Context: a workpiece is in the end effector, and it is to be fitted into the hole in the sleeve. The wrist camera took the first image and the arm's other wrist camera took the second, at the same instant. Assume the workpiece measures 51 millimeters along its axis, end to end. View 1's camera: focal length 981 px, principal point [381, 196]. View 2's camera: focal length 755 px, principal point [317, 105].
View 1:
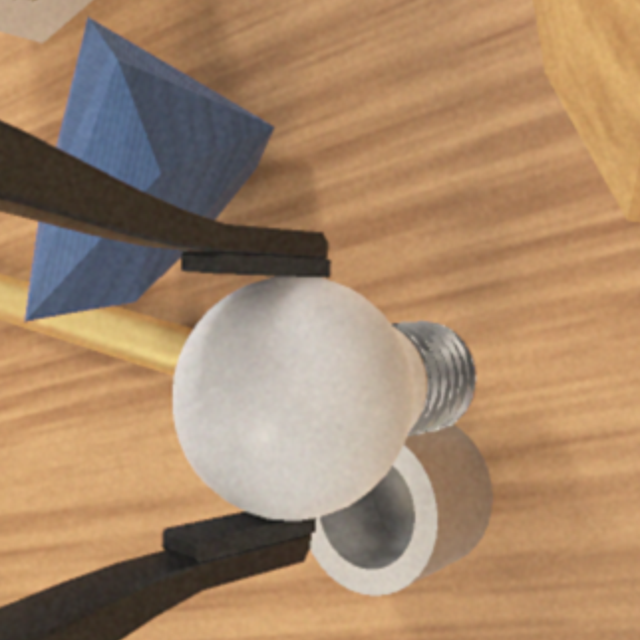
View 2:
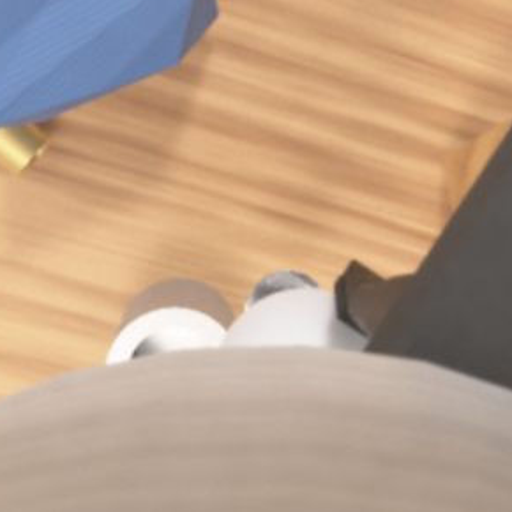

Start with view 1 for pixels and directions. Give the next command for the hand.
Shift the workpiece 17.8 mm toward the bottom of the picture and 19.0 mm further from the camera. Then guide it straight in.
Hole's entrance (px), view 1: [365, 510]
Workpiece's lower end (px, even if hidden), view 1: [430, 374]
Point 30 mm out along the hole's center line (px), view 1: [247, 551]
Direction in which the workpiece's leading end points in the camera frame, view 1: [0.52, 0.09, 0.85]
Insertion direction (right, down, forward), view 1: [0.52, 0.09, 0.85]
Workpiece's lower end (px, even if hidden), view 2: [286, 308]
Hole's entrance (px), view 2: [173, 372]
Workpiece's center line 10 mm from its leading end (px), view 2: [290, 326]
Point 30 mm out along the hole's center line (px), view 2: [161, 451]
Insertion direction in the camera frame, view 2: [-0.13, -0.07, 0.99]
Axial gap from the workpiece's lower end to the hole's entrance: 1.9 mm
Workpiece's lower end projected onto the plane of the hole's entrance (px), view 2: [285, 305]
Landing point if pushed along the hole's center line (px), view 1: [436, 373]
